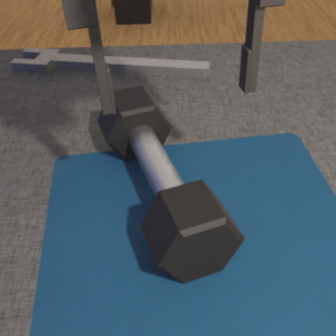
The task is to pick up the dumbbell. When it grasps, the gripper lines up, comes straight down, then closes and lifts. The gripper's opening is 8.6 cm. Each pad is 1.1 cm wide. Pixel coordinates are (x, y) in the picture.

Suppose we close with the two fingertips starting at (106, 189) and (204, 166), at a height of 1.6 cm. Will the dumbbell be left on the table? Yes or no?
No
